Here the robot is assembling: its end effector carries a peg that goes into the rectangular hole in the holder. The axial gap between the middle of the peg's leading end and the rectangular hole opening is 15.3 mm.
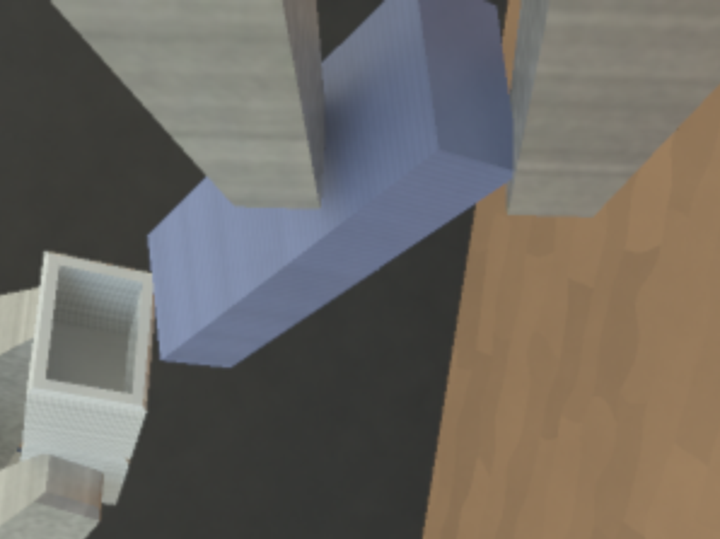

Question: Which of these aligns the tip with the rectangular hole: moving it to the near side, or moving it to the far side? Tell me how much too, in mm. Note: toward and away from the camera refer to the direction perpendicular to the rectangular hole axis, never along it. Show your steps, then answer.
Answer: Tip at (189, 302), rectangular hole at (95, 329)
Gap along the axis ≈ 15.3 mm
Pushed straight in, it lands at (162, 382)
Its miss has a component of 31.0 px to the near side
Scale that way ≈ 9.04 px/mm
Offset = 31.0 / 9.04 = 3.4 mm
Final answer: far side, 3.4 mm
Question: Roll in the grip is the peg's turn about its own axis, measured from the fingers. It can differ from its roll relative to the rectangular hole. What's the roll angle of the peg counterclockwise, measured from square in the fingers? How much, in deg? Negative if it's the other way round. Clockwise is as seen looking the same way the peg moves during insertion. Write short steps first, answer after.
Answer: Across its tip, its midline runs from (183, 241) to (196, 364)
Square in the fingers, that would run from (194, 244) to (185, 361)
So it's rolled about 11° counterclockwise
Final answer: 11
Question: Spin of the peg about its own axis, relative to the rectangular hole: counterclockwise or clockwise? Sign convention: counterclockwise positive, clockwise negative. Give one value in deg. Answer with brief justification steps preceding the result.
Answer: Across its tip, its midline runs from (183, 241) to (196, 364)
Matched to the rectangular hole, that would run from (195, 245) to (183, 361)
So it's rolled about 12° counterclockwise
Final answer: 12
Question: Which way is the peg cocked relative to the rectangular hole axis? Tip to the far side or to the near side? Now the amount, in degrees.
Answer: far side, 2 deg
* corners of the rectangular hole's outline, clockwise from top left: (59, 265), (142, 282), (132, 394), (45, 379)
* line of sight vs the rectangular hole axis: 29 deg
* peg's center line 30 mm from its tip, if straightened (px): (274, 52)
